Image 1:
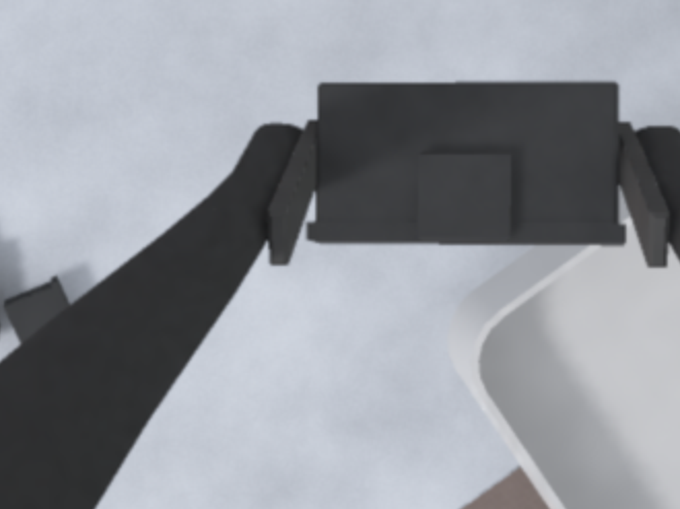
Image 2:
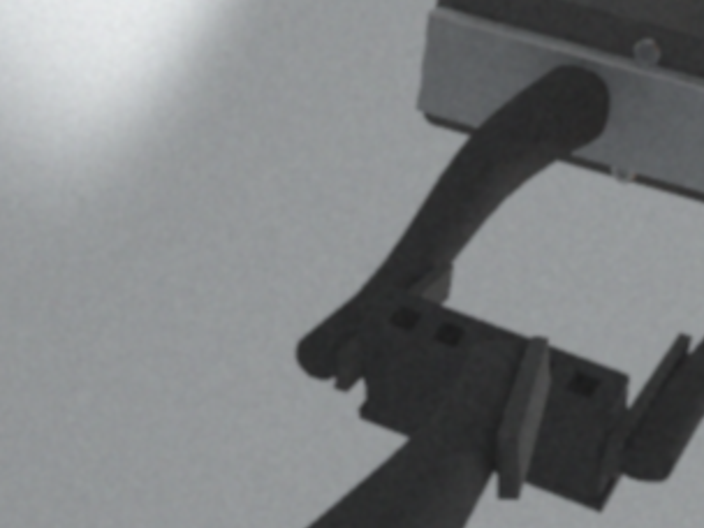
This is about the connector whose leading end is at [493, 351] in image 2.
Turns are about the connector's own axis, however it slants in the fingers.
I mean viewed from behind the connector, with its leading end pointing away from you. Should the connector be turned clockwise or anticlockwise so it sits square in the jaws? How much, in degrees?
4° clockwise
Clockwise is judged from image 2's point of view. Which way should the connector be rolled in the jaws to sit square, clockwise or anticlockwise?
Anticlockwise
